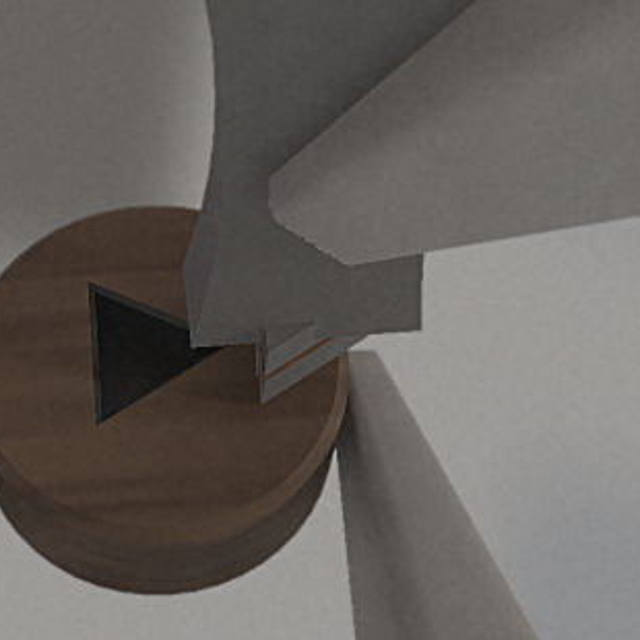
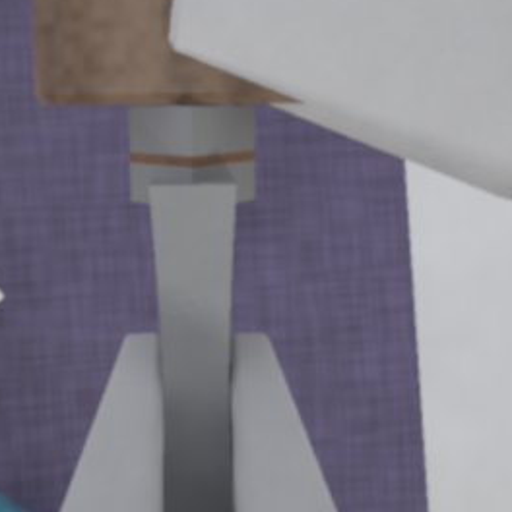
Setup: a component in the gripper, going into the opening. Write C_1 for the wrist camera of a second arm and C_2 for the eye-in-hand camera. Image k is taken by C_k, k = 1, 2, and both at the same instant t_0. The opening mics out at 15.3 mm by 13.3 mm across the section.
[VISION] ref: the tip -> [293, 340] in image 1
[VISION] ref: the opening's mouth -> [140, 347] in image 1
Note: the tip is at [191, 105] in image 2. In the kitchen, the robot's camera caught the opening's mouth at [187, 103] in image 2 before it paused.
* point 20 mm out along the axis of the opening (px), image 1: [136, 238]
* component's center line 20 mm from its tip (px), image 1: [310, 231]
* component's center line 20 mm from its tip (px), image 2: [194, 276]
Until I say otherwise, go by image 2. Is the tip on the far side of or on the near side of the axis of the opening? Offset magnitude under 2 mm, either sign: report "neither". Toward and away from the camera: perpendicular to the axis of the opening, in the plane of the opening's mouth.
near side
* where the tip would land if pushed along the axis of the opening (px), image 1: [293, 341]
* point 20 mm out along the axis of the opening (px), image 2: [189, 256]
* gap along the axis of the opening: 0 mm
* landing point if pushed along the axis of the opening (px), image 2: [191, 103]
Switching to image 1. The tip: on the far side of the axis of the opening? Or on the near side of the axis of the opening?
far side
